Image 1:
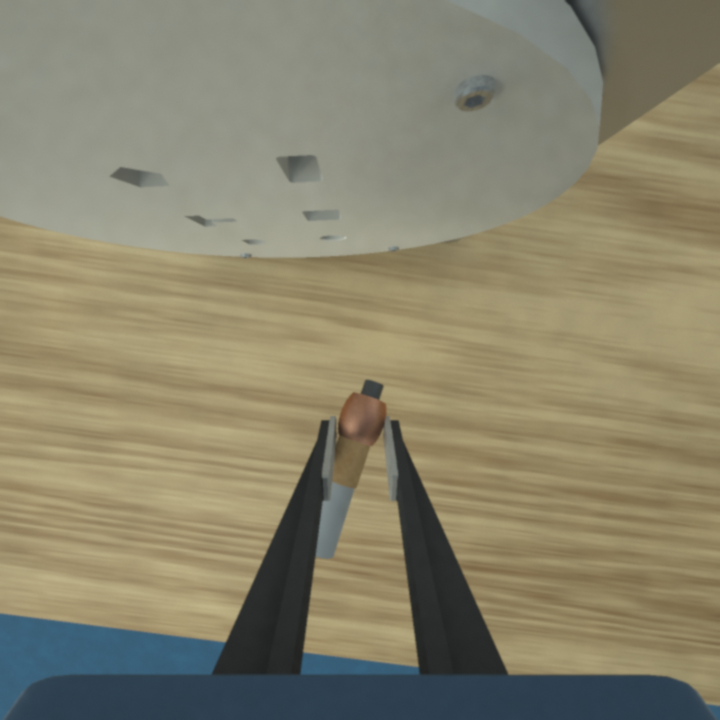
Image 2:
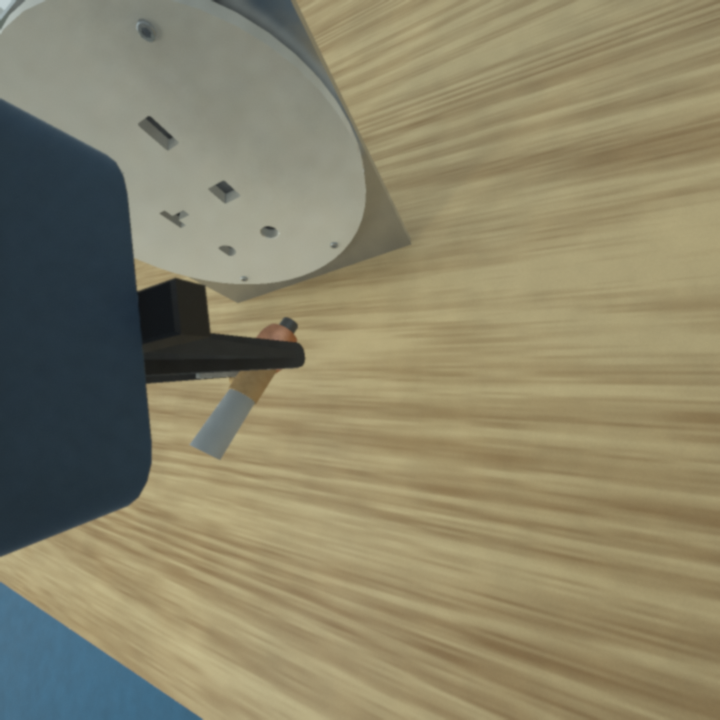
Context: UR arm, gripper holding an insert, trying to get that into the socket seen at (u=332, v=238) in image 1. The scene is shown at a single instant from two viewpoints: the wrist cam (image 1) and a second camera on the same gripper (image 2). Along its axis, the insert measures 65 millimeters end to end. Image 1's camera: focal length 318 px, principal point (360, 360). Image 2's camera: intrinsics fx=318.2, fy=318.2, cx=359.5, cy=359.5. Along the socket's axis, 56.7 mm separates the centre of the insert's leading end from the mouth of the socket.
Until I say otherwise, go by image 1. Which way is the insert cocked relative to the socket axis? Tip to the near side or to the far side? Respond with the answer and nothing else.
far side
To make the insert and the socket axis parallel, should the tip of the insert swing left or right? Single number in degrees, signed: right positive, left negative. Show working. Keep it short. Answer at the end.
Tip at (374, 382)
50 mm back along its center line: (332, 506)
If it were straight, that would be at (378, 494)
The difference has a component of 45.8 px left
At about 2.46 px/mm, that's 45.8 / 2.46 = 18.6 mm
Its tail end leans asin(18.6 / 50) = 22° that way, so its tip points right
So: -22
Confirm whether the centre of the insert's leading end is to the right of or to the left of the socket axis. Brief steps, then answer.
Tip at (374, 382), socket at (332, 238)
Gap along the axis ≈ 56.7 mm
Pushed straight in, it lands at (369, 236)
Its miss has a component of 36.5 px right
Scale that way ≈ 2.64 px/mm
Offset = 36.5 / 2.64 = 13.8 mm
So: right
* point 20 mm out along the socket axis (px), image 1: (335, 292)
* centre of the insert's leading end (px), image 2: (290, 322)
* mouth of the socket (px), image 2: (269, 232)
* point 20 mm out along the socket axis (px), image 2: (269, 264)
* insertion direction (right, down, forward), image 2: [-0.07, -0.95, 0.30]
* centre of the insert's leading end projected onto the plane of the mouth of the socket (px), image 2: (290, 223)
